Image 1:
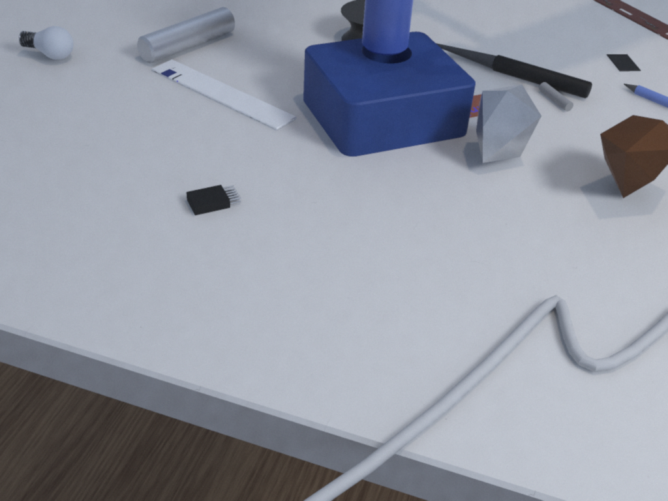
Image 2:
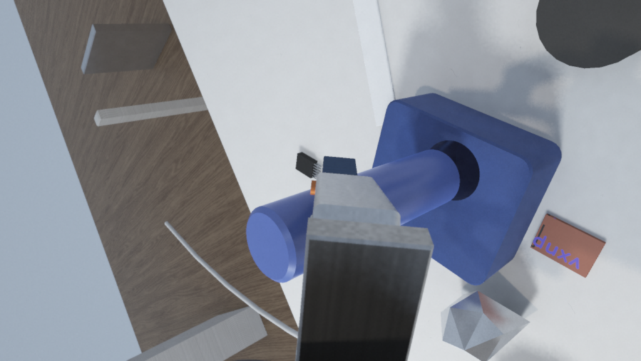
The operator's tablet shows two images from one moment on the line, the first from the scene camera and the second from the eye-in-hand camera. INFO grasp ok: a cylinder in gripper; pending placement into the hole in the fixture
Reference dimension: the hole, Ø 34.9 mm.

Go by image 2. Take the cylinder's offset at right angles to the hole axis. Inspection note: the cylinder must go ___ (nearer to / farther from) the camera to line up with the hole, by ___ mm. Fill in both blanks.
Nearer to, 5.6 mm
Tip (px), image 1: (384, 46)
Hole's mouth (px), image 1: (386, 51)
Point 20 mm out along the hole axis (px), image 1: (389, 24)
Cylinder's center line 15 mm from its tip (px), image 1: (386, 25)
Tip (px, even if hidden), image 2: (436, 176)
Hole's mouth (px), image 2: (450, 170)
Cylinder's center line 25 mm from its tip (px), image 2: (409, 187)
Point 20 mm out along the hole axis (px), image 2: (430, 179)
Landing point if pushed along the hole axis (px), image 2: (442, 173)
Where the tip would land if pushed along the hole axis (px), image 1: (383, 54)
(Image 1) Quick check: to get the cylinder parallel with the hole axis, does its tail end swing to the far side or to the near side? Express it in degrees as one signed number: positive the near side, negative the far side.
0
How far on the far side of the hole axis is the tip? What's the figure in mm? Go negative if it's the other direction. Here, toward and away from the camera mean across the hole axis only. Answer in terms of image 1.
-5.3
